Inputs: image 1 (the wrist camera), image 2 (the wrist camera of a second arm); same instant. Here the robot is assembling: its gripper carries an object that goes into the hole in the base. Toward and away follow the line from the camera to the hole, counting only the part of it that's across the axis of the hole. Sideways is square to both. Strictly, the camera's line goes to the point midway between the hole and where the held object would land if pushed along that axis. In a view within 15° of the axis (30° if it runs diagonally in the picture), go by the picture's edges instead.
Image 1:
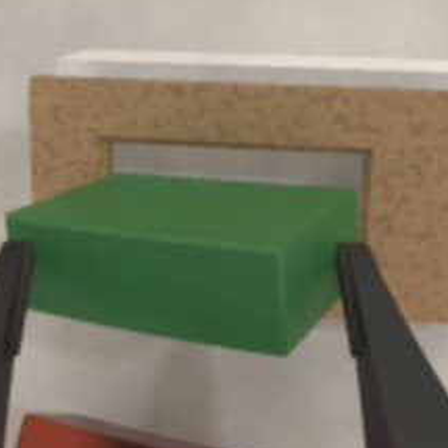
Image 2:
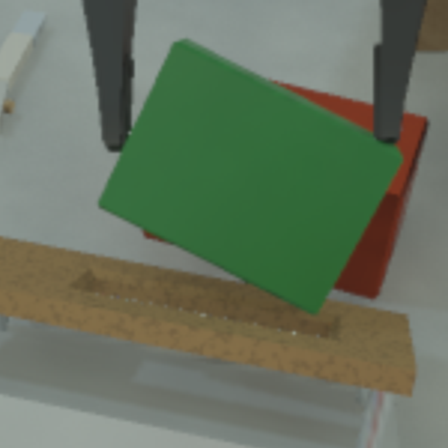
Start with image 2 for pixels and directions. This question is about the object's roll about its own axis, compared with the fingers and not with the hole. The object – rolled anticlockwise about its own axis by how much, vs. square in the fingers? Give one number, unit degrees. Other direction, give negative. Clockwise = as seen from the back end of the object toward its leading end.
3
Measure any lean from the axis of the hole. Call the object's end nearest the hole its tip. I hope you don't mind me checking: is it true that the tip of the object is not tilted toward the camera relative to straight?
Yes
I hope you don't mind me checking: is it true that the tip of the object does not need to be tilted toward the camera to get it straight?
No
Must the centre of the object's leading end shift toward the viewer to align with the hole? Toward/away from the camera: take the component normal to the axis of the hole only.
yes
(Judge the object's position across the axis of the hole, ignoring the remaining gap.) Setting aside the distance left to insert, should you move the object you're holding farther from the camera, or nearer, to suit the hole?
Nearer
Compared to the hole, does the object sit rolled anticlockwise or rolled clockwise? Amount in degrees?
anticlockwise, 4 degrees
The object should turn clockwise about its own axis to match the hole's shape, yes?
yes
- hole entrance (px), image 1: [230, 197]
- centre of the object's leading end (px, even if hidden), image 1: [232, 222]
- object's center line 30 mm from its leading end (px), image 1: [156, 268]
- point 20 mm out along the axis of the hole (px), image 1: [215, 226]
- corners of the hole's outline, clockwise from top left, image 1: [105, 143], [363, 156], [358, 248], [106, 232]
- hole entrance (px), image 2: [207, 302]
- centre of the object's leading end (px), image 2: [208, 253]
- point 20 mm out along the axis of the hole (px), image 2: [223, 212]
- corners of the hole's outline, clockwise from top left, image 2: [76, 287], [96, 270], [332, 315], [330, 337]
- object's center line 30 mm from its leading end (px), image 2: [272, 129]
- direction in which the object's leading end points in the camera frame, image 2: [-0.43, 0.85, 0.31]
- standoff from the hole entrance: 10 mm
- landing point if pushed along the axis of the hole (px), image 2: [200, 298]
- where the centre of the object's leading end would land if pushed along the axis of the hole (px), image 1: [239, 207]
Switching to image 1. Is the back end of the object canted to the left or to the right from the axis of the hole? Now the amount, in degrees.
left, 16 degrees
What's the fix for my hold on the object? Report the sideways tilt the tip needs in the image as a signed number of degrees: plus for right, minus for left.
-16°
